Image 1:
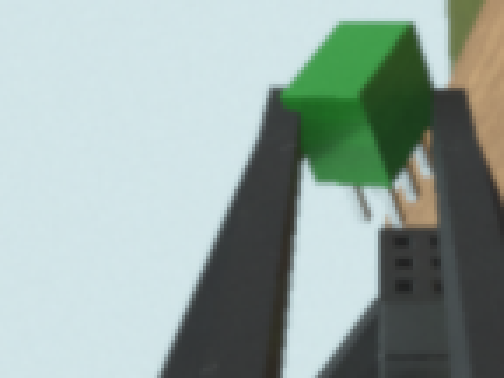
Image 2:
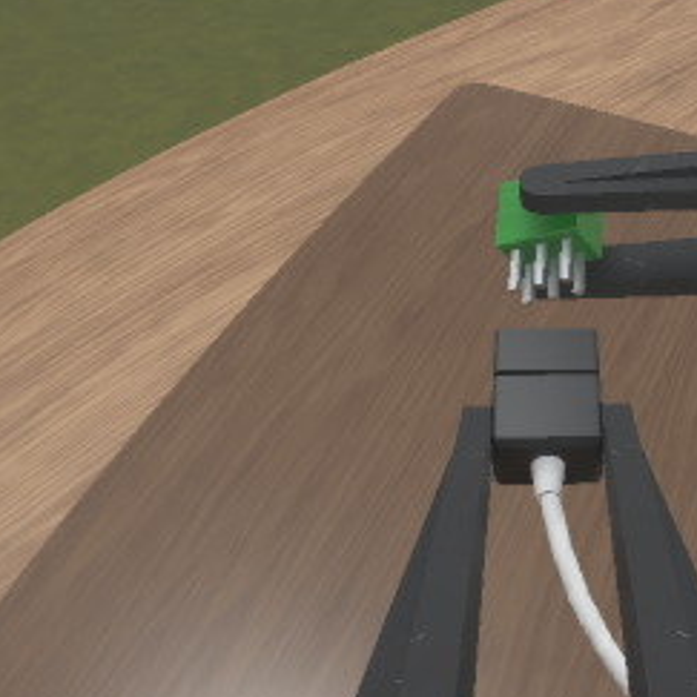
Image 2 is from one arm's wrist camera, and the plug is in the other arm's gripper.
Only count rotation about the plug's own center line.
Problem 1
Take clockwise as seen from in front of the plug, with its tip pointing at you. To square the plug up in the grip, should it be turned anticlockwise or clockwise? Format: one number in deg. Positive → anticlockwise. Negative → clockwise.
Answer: -25.8

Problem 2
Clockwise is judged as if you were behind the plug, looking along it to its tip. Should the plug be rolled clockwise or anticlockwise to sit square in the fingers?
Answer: Anticlockwise

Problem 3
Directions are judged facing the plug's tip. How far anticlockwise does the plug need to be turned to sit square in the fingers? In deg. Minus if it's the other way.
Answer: -25.8

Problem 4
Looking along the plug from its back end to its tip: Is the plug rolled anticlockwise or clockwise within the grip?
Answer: Clockwise
